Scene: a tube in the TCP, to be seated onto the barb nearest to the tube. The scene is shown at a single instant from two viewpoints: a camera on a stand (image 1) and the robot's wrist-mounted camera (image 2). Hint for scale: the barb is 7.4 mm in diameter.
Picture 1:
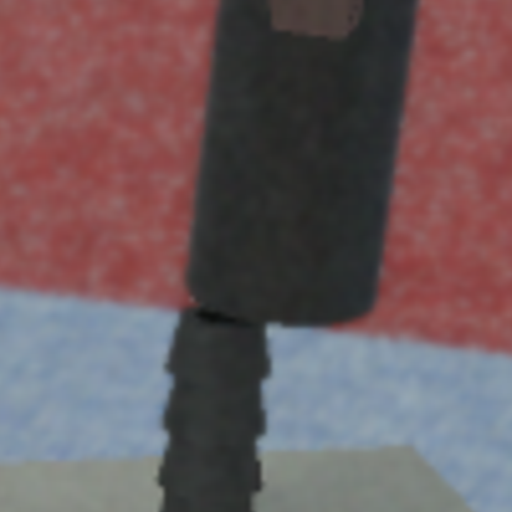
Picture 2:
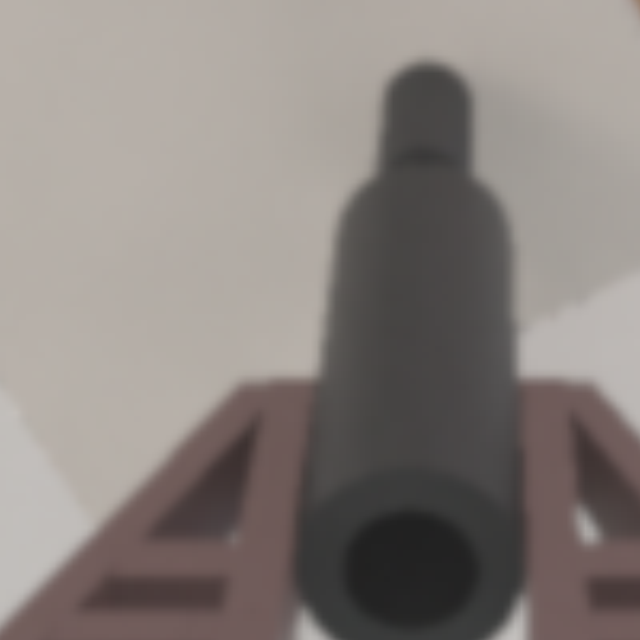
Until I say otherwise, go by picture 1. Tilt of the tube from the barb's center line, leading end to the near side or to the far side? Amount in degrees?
0°

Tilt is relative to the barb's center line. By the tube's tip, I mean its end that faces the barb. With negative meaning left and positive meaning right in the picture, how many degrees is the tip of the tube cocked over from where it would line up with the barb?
-3°

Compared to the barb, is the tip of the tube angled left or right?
Left.

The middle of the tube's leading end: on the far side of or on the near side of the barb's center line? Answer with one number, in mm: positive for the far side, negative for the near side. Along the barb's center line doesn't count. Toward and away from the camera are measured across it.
-0.7

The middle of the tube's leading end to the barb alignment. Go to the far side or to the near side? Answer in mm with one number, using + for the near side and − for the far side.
-0.7

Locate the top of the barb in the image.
(222, 315)

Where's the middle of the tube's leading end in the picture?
(279, 297)

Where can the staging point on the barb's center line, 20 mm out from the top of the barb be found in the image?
(244, 25)

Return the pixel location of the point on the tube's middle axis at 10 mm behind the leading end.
(298, 154)

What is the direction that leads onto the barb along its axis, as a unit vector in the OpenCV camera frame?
[-0.02, 0.89, 0.45]

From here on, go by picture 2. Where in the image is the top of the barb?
(423, 184)

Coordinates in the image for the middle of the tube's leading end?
(423, 242)

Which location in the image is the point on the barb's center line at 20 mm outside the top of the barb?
(416, 304)

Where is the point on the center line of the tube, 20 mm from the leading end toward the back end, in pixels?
(418, 383)

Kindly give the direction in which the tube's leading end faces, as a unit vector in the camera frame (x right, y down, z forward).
[0.00, -0.27, 0.96]

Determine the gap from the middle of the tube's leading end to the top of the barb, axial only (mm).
1.7 mm

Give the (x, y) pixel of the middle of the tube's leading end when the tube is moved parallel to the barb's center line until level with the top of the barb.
(424, 232)

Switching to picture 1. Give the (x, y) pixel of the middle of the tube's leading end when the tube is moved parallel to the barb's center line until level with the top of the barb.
(277, 321)
